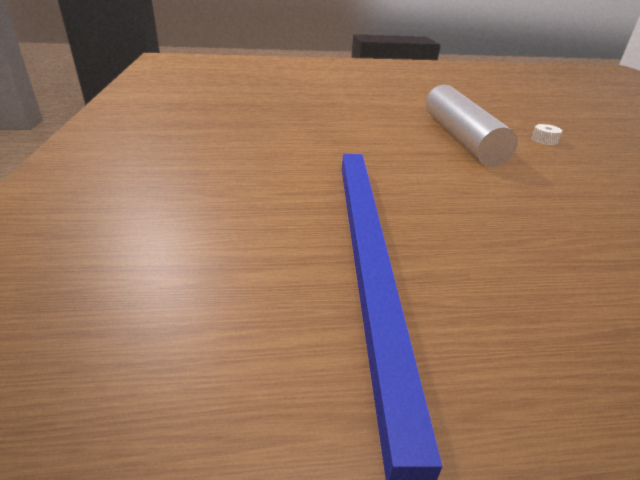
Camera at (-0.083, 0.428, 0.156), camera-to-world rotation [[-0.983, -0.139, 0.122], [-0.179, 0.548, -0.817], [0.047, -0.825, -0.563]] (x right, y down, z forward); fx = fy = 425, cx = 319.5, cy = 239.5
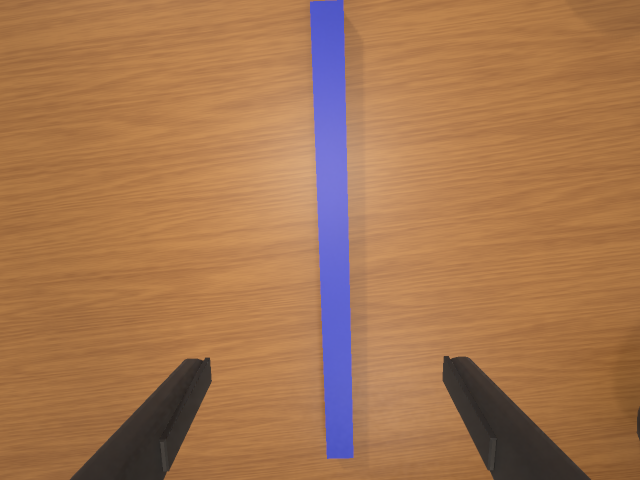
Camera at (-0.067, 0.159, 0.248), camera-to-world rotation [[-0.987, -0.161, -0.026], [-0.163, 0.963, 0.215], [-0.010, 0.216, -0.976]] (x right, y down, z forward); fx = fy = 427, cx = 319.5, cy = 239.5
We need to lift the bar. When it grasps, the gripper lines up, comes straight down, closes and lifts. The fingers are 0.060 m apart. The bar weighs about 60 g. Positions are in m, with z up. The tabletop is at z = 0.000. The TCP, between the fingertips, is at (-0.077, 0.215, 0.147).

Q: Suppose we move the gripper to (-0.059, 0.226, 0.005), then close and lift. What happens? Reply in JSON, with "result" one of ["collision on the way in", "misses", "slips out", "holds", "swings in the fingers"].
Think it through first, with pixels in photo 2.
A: Open fingertips: (241, 259) and (343, 258)
Their height above the table: 0.005 m
Way in: a finger hits the bar at (346, 256).
Answer: {"result": "collision on the way in"}

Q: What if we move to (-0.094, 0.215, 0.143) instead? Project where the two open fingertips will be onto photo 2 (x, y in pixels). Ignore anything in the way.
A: (277, 371) and (500, 369)

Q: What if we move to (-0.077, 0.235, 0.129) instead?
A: (219, 397) and (411, 396)

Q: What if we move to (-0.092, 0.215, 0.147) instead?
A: (268, 378) and (499, 376)

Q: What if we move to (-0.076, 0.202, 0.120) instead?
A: (233, 288) and (423, 287)
